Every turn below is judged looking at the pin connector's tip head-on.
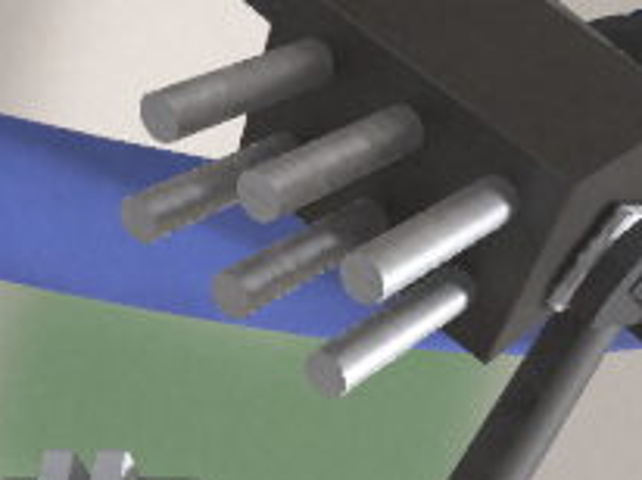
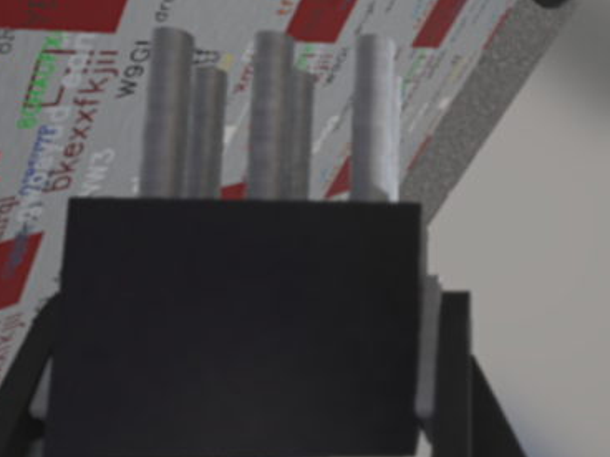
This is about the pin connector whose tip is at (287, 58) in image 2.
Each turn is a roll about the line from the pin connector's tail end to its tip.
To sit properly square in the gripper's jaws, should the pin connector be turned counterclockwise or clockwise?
clockwise
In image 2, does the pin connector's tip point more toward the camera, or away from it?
away
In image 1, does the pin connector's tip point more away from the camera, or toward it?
toward
